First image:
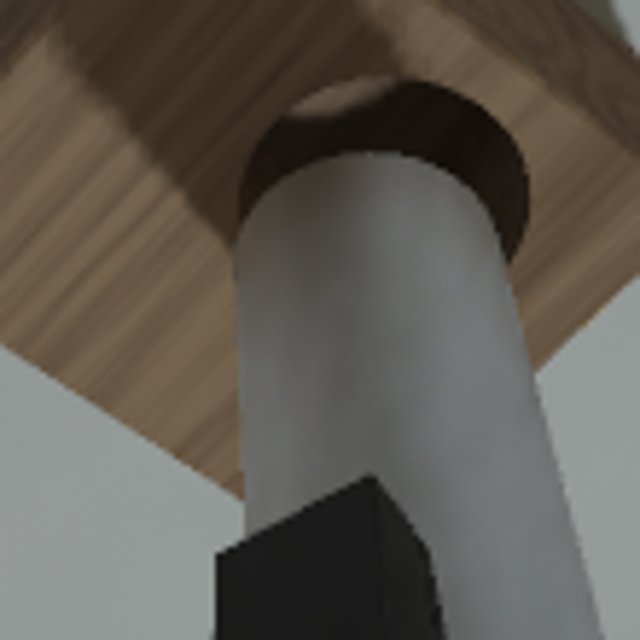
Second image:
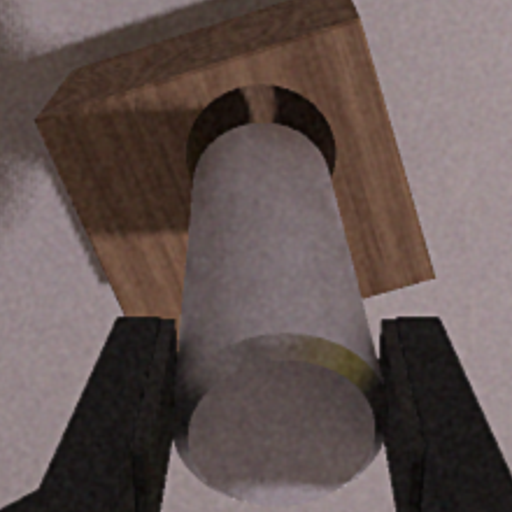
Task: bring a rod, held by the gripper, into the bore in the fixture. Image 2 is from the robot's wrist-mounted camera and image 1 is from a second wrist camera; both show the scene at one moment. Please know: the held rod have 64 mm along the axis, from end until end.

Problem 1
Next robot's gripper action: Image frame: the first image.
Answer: Tilt the rod's rear end 3° nearer to the camera, pivoting on its leading end. Shift the rod 2.6 mm to the right. Then guide it straight in.
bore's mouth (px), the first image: x=383, y=205
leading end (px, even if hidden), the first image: x=364, y=251
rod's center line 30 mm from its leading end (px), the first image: x=400, y=484
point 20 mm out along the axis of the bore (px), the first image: x=409, y=334
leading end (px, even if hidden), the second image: x=261, y=181
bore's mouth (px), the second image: x=261, y=155
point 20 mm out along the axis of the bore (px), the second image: x=261, y=203
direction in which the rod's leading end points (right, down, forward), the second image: [-0.06, -0.38, 0.92]
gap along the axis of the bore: 5.3 mm
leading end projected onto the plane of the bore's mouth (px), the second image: x=261, y=169
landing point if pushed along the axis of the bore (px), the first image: x=358, y=219
